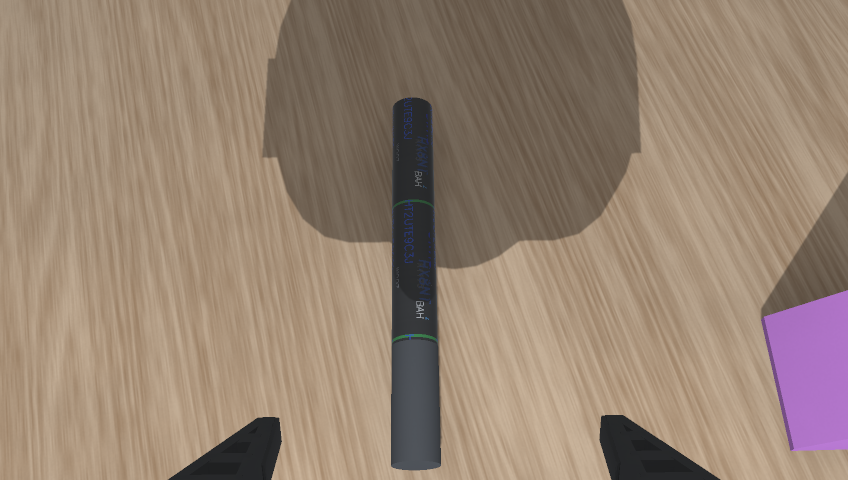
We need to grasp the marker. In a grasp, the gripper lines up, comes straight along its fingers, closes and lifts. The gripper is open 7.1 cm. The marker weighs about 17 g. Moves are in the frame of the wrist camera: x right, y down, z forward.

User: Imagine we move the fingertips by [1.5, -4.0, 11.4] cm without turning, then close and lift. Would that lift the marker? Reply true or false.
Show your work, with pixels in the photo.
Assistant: Open fingertips: [378, 247] and [572, 245]
Their height above the table: 0.9 cm
Way in: clear.
The fingers overlap it by 1.5 cm from their tips.
Width at the pads: 1.6 cm
Once gripped, the pads press on it about 15° from head-on.
Weight: about 17 g
Center of mass: [414, 269]
The pads can hold that.
Answer: true

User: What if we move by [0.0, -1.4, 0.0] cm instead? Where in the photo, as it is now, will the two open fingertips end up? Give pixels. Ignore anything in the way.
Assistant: [280, 366] and [600, 364]

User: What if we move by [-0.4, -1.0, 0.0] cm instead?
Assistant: [262, 382] and [581, 380]

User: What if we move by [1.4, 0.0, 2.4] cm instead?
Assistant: [353, 407] and [635, 405]
